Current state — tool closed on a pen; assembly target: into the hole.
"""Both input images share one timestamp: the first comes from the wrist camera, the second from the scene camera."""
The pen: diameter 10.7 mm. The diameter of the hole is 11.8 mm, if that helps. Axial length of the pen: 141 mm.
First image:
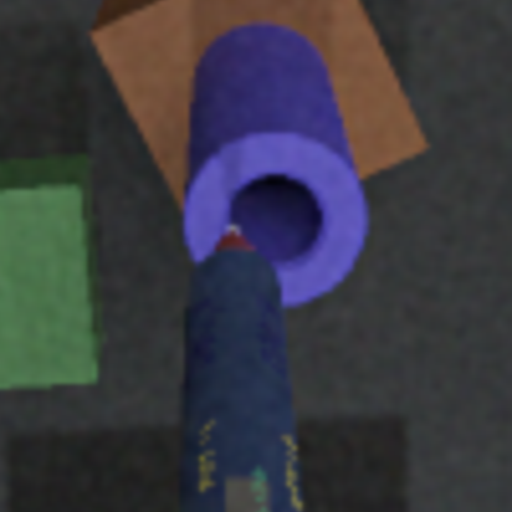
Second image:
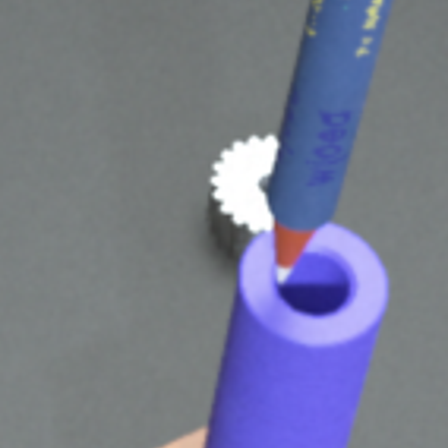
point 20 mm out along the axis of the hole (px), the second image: (331, 207)
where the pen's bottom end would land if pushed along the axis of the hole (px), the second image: (279, 284)
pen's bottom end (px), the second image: (280, 279)
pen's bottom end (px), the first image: (231, 228)
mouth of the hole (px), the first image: (275, 221)
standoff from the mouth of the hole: 1.5 mm
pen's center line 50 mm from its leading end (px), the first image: (236, 390)
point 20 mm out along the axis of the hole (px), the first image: (280, 269)
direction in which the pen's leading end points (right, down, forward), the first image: [0.00, -0.52, 0.85]
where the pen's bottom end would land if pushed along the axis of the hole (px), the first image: (231, 225)
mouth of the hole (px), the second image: (313, 280)
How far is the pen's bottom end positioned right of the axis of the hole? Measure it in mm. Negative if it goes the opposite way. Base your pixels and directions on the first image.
-5.4
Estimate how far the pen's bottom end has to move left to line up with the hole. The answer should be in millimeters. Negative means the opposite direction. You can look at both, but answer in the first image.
-5.4
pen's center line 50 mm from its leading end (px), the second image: (327, 95)
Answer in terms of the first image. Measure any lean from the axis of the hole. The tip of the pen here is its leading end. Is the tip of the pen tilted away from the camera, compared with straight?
No
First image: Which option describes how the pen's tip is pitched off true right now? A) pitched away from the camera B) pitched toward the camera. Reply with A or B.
B
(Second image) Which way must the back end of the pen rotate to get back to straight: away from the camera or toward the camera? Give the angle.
Away from the camera, 2°
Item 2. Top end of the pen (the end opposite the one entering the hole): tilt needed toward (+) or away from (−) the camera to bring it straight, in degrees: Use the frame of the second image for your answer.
-2°
